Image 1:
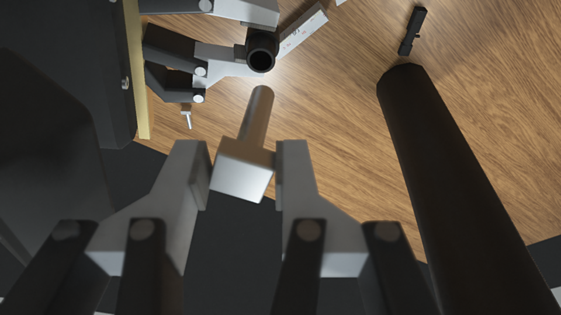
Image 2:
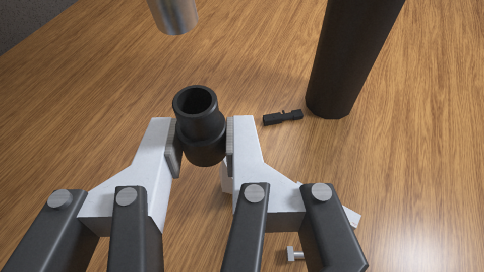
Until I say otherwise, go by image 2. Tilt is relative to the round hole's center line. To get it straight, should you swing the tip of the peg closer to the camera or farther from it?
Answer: closer

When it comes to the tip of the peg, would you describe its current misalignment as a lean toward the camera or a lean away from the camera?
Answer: Away

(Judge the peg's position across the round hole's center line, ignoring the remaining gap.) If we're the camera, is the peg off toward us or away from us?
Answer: away from us

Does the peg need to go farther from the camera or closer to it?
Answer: Closer to the camera, by 1.9 mm.

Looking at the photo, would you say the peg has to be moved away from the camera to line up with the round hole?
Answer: No
